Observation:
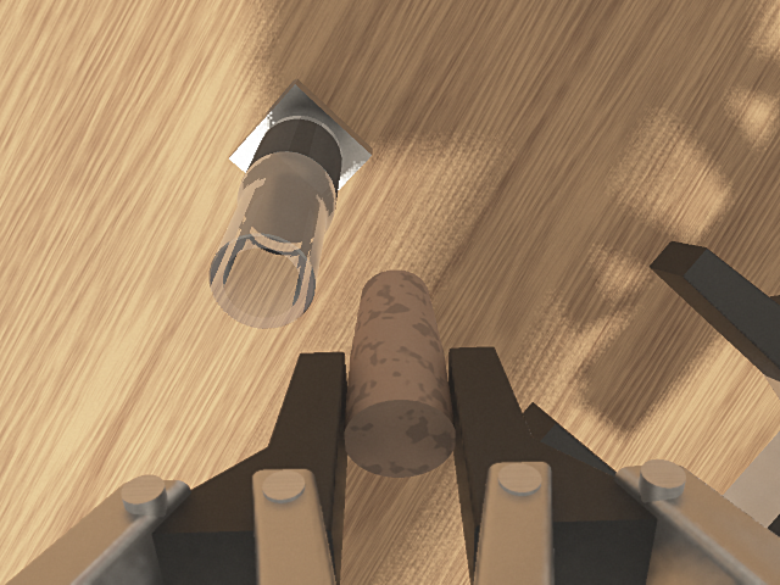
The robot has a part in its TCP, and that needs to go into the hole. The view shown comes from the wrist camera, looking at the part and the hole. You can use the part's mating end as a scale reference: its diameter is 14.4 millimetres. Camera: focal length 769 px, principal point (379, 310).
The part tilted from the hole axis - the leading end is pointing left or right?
Left

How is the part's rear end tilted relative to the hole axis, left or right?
Right

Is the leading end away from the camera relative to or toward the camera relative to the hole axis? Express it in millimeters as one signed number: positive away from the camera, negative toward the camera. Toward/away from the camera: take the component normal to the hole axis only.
-10.2

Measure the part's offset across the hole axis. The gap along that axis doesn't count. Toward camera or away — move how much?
10.2 mm away from the camera.

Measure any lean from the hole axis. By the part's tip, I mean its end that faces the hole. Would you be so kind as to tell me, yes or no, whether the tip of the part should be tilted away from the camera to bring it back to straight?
Yes

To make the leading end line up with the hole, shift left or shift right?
Left

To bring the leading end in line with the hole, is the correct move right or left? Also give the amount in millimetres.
Left, 24.0 mm

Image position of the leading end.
(395, 297)

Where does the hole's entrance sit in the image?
(262, 283)

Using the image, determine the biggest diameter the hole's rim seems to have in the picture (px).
79 px

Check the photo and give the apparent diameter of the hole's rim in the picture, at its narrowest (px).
68 px

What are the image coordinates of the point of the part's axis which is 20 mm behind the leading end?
(397, 378)

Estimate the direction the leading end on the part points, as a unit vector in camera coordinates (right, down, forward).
[0.00, -0.61, 0.79]

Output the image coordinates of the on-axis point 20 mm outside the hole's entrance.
(246, 336)

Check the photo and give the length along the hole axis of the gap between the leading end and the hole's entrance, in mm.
17.7 mm

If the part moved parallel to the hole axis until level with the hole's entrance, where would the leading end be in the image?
(393, 254)
